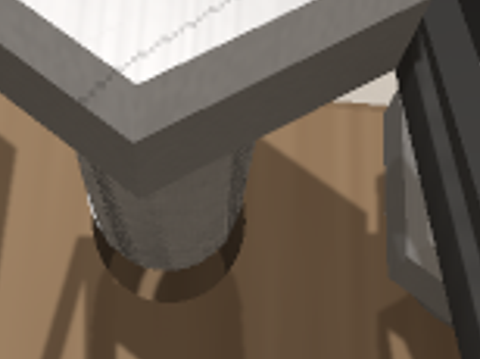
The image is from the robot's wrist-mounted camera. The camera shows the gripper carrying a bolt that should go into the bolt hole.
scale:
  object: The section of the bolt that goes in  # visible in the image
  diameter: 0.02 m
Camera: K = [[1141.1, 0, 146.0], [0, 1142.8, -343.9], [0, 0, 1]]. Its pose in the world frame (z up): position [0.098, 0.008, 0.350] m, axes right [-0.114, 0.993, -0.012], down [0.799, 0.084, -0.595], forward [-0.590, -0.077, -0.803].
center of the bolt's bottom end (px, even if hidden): [166, 187]
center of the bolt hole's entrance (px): [168, 215]
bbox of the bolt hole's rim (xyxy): [91, 134, 245, 302]
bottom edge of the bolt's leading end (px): [167, 266]
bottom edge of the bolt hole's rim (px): [169, 302]
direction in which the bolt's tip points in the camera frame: [0.02, 0.59, 0.80]
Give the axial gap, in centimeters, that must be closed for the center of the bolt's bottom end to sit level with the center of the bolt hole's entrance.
Can't tell exactly from nearly end-on: about 0.5 to 2.4 cm. A look from the side would help.
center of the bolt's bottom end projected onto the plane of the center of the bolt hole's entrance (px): [166, 212]
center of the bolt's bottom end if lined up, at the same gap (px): [168, 190]
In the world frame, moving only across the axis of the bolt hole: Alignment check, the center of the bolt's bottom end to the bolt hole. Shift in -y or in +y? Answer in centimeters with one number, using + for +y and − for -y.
0.0
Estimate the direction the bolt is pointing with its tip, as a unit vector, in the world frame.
[0.00, 0.00, -1.00]
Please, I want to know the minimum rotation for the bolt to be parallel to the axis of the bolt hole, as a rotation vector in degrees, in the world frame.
[0, 0, 0]
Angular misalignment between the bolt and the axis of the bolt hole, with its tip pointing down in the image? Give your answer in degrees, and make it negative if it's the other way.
0
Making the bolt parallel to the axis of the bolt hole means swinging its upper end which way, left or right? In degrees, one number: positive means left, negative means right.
0
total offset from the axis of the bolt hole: 0.0 cm
